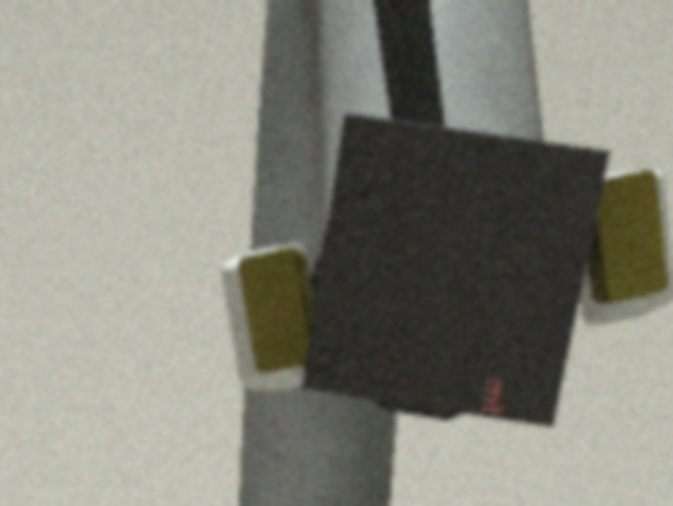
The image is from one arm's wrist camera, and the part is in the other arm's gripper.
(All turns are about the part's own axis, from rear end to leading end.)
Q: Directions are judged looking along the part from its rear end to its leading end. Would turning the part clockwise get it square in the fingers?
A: Yes
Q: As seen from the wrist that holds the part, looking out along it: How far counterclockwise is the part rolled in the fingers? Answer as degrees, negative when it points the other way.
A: 19
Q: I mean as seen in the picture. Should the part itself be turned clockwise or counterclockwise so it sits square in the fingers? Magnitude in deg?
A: Counterclockwise, 19 deg
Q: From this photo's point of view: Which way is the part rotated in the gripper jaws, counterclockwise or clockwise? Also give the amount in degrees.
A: Clockwise, 19 deg
